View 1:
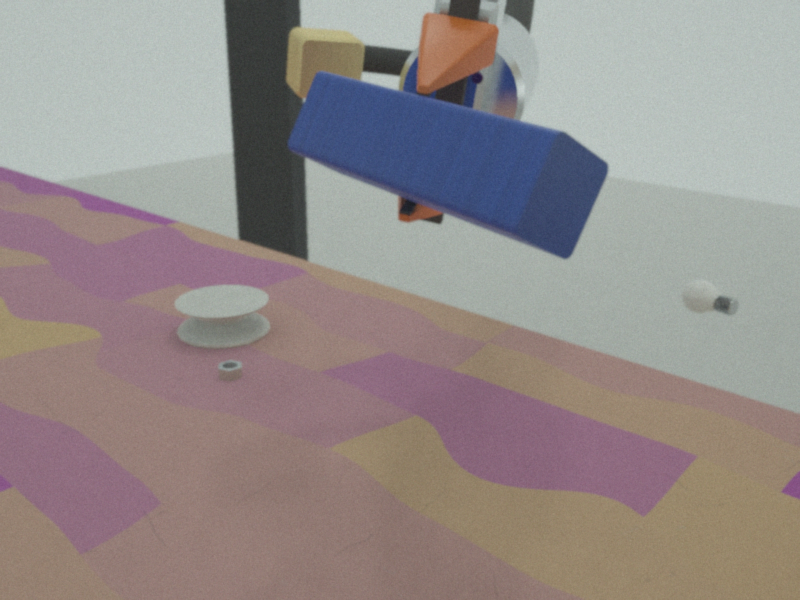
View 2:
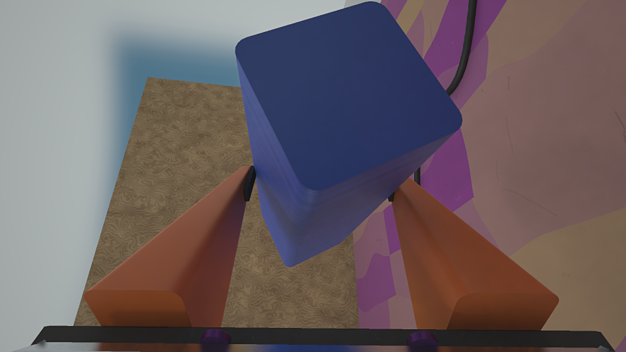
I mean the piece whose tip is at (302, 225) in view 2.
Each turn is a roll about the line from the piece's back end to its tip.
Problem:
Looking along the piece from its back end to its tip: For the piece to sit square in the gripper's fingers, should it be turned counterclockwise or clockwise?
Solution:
Clockwise
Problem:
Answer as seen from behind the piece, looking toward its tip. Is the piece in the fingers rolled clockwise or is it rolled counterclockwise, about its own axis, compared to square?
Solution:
Counterclockwise
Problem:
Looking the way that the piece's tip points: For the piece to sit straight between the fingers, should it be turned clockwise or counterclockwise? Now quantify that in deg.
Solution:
Clockwise, 27°
